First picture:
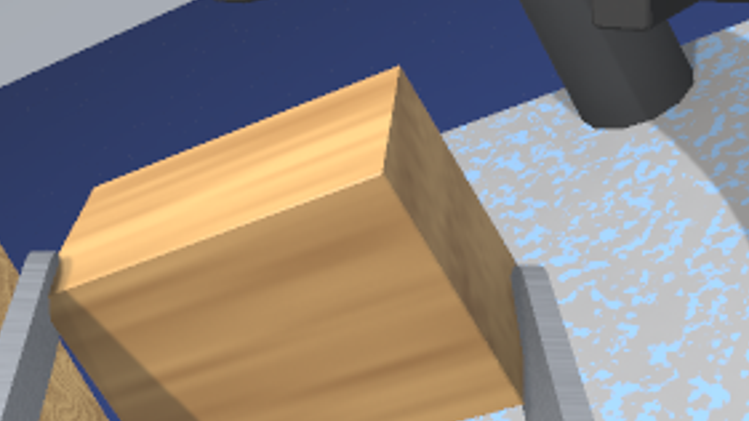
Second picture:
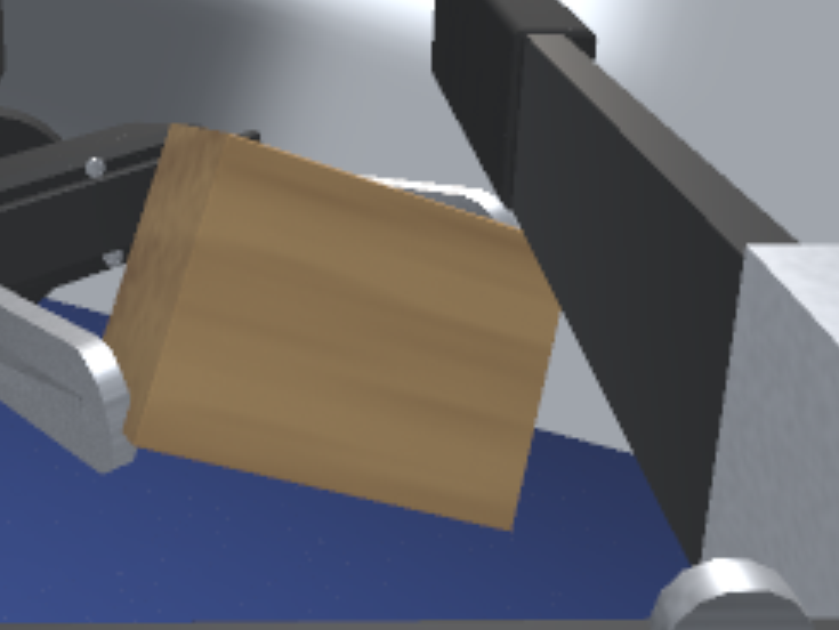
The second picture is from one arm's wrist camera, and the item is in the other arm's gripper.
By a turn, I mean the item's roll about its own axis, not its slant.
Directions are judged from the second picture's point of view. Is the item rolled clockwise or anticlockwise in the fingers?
clockwise
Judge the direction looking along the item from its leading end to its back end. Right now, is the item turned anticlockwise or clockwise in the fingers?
clockwise
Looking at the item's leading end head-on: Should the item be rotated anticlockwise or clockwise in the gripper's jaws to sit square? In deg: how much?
anticlockwise, 31.0°
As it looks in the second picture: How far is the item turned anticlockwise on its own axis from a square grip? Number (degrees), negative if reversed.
-31.0
